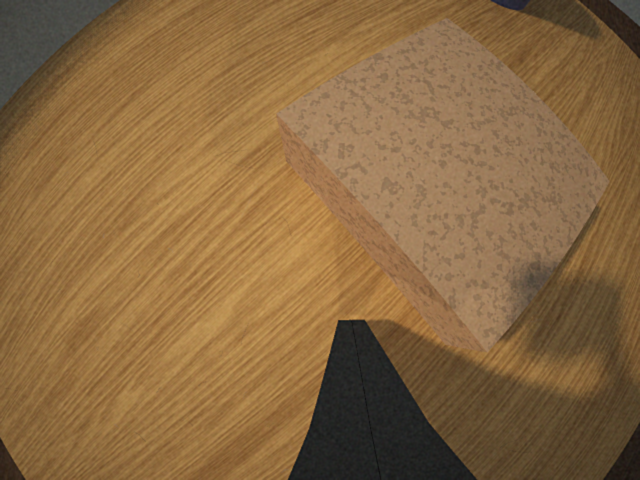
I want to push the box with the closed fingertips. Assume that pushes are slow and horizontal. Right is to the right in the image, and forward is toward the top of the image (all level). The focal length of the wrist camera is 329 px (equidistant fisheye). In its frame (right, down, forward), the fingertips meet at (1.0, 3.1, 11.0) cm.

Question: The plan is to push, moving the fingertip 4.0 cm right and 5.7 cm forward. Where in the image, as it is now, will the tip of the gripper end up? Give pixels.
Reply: (446, 180)

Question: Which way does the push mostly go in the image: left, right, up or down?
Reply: up

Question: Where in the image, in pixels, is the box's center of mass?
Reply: (457, 165)

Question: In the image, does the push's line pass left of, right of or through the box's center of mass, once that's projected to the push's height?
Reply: Through it

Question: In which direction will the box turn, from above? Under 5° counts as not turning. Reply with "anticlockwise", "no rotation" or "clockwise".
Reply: no rotation
